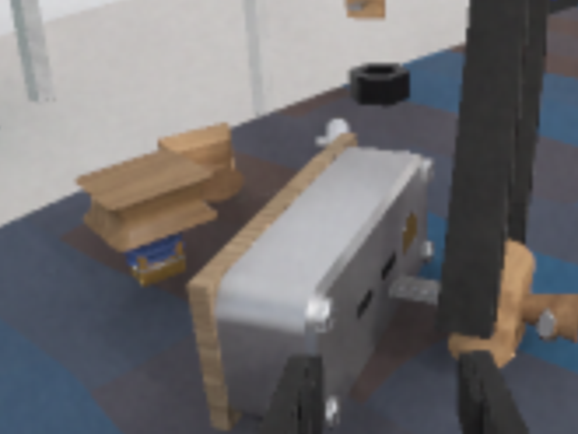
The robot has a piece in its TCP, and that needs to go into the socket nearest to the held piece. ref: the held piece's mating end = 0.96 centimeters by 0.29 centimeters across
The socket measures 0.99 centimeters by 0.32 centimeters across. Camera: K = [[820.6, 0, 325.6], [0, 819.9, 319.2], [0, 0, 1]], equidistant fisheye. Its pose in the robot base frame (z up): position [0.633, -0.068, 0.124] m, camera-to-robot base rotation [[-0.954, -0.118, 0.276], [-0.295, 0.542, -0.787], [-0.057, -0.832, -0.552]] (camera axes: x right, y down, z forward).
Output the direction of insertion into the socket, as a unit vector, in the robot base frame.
[1.00, -0.08, 0.00]

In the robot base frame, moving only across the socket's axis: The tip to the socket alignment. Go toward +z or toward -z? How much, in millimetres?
3.5 mm +z

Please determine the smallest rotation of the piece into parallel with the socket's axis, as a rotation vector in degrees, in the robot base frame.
[0, 1, 1]

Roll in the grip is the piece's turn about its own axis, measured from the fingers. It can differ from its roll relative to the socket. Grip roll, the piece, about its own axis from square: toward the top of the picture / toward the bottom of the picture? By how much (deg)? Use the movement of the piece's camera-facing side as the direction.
Can't tell exactly from this view: somewhere between 17 degrees up and 26 degrees down. A closer look or another angle would help.

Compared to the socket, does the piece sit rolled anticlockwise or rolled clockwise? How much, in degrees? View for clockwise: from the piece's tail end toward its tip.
Can't tell exactly from this view: somewhere between 52 degrees clockwise and 9 degrees clockwise. I'd look again from closer, or from another side.

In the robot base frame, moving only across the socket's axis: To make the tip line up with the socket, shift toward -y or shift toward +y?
-y

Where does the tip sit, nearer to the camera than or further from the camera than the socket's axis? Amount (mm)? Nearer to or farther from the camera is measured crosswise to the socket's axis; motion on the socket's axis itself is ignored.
Unclear from this view: probably between 12.0 mm nearer and 2.0 mm further. A closer look or another angle would help.

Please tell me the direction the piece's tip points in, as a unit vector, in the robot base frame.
[1.00, -0.09, 0.01]

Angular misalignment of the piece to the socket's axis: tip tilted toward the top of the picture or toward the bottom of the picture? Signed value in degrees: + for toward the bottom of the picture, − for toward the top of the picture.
-1

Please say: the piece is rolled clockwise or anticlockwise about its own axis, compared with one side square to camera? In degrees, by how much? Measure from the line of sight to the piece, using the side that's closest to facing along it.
Can't tell exactly from this view: probably between 2 degrees anticlockwise and 45 degrees anticlockwise. A closer look or another angle would help.
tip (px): (395, 285)
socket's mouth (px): (389, 265)
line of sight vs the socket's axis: 74 degrees
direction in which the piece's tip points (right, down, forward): [-0.92, -0.18, 0.34]
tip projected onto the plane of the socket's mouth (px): (385, 283)
